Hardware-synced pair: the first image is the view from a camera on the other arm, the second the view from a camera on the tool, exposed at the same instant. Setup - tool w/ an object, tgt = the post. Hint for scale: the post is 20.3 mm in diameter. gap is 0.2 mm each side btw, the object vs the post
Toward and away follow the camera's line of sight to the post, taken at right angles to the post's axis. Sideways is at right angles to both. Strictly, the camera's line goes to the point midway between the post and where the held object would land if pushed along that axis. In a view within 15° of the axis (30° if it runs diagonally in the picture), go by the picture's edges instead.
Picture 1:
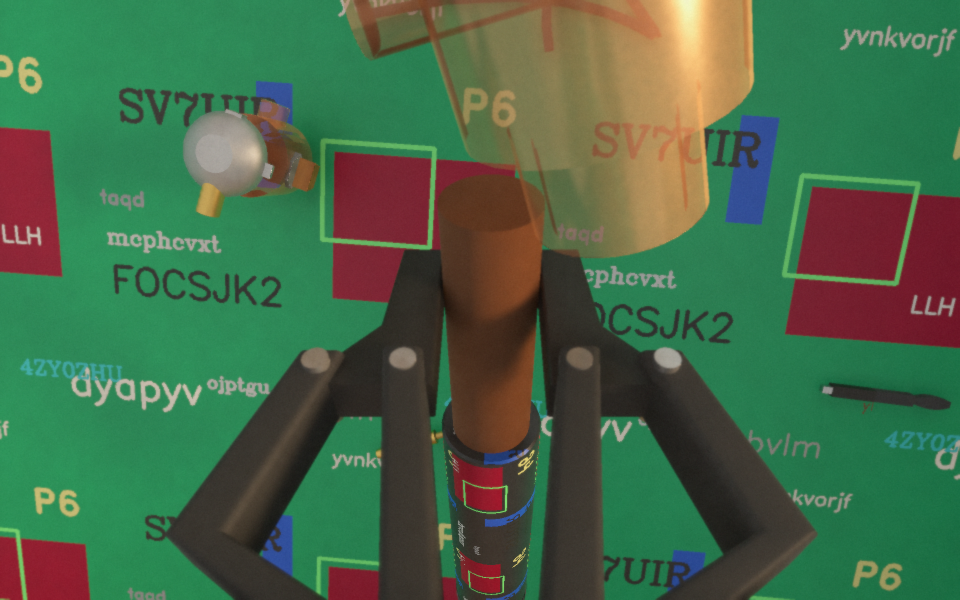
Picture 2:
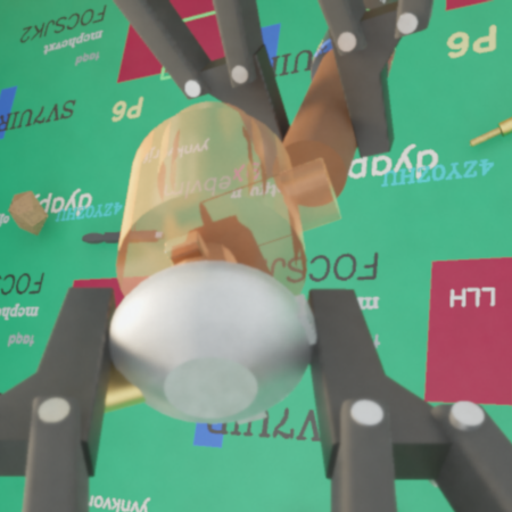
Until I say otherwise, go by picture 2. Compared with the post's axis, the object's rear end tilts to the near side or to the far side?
near side
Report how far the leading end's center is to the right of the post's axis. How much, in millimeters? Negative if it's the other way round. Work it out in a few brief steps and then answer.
Leading end at [212, 150], post at [309, 174]
Gap along the axis ≈ 8.8 mm
Pushed straight on, it lands at [221, 134]
Its miss has a component of 96.1 px left
Scale that way ≈ 3.68 px/mm
Offset = 96.1 / 3.68 = 26.1 mm
=> -26.1
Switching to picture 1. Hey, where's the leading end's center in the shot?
[617, 210]
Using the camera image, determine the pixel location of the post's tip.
[491, 201]
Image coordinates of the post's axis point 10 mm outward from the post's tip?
[491, 152]
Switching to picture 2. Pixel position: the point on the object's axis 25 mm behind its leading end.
[211, 202]
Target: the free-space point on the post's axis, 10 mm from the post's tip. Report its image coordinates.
[301, 194]
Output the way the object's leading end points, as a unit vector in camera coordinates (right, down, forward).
[0.01, -0.70, 0.71]
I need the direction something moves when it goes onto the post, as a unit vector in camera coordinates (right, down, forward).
[0.30, -0.68, 0.67]
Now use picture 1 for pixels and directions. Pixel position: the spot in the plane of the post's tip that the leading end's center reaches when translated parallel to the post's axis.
[610, 255]
